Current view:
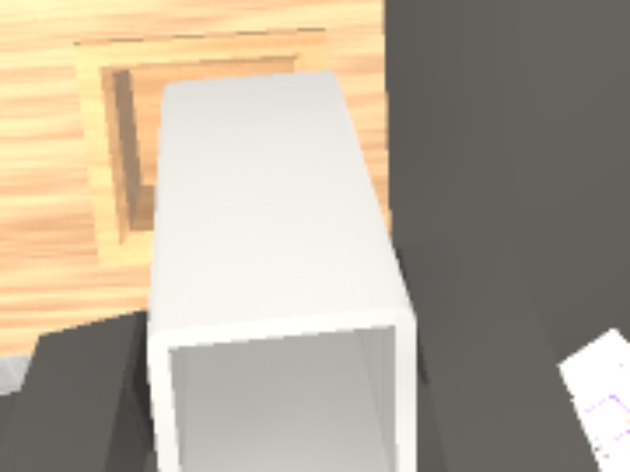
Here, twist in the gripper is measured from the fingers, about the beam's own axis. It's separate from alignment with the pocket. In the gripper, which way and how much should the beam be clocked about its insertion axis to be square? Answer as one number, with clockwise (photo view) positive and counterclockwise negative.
-12°

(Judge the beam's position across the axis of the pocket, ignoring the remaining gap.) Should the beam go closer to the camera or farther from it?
Farther

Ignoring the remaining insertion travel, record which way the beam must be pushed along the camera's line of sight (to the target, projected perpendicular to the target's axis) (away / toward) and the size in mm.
Away, 1 mm

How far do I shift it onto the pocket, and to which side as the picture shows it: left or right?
8 mm to the left

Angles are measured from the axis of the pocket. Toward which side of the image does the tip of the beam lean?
Left
